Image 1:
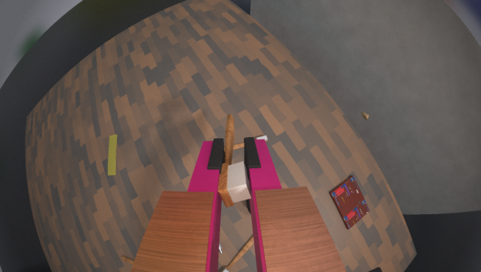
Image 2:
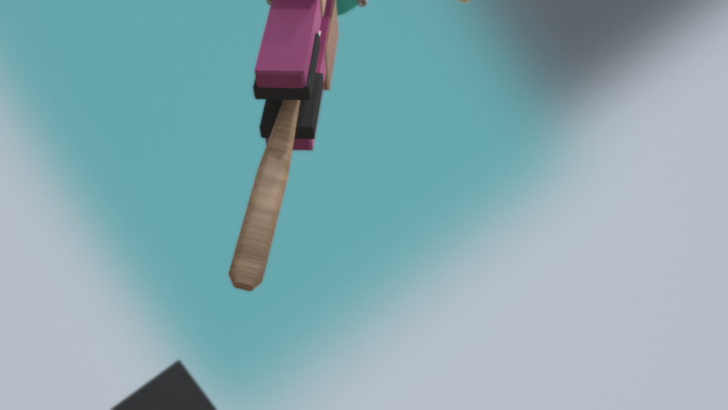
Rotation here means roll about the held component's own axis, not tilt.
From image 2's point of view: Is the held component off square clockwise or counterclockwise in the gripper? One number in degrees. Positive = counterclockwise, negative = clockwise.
-16.3
